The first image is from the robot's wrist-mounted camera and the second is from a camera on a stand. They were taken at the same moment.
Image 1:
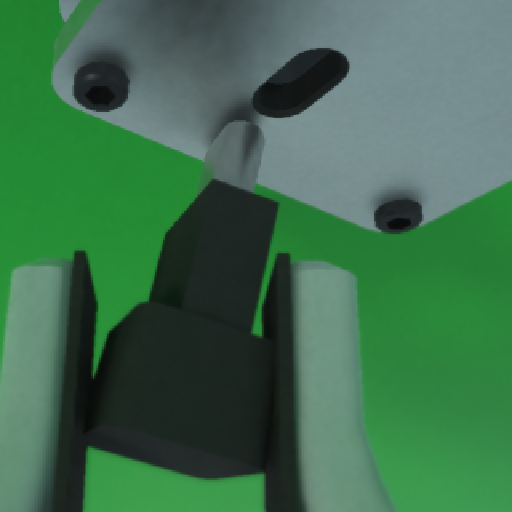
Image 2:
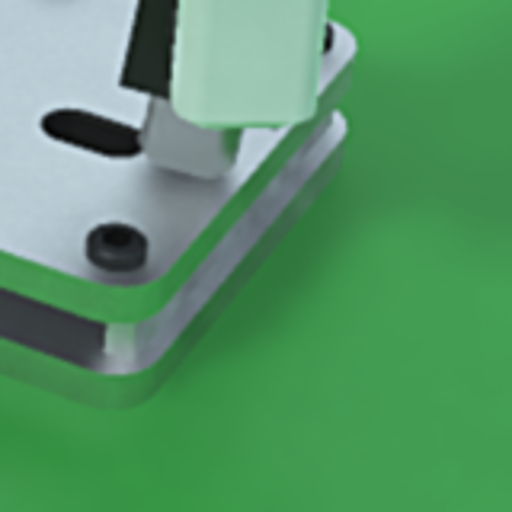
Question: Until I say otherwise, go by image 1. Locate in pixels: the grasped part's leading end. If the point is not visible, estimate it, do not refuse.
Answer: [236, 141]
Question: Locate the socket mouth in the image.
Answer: [298, 85]
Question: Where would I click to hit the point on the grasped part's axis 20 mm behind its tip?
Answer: [200, 293]
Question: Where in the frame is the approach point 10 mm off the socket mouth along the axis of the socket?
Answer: [301, 163]
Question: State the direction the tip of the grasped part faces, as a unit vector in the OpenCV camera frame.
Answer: [0.25, -0.94, 0.25]
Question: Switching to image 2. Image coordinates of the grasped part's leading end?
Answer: [185, 157]
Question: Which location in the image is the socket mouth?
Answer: [94, 133]
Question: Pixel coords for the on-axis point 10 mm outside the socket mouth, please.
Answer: [100, 51]
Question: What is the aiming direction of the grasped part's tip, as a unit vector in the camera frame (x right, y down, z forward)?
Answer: [-0.08, 0.77, 0.63]
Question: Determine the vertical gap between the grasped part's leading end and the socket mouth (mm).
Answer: 1
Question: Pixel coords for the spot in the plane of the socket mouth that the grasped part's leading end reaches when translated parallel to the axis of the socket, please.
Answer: [185, 164]
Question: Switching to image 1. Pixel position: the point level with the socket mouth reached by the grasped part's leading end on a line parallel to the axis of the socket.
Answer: [236, 135]
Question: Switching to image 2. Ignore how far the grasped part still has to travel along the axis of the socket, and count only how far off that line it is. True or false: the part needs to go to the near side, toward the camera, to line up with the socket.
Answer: False
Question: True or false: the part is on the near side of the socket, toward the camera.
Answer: True
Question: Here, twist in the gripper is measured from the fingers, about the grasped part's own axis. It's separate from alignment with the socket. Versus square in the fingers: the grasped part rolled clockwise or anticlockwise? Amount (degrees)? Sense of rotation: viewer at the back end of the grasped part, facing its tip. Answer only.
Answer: 19° clockwise
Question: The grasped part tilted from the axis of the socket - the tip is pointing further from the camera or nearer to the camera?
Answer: Further
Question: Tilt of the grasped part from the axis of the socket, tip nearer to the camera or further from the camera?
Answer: Further
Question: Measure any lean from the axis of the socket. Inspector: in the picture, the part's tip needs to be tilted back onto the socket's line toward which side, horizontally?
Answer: Right
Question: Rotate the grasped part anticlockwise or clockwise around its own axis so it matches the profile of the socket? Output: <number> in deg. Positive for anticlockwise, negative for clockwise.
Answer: -15
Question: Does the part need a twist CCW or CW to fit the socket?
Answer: It needs a 15° twist CW.
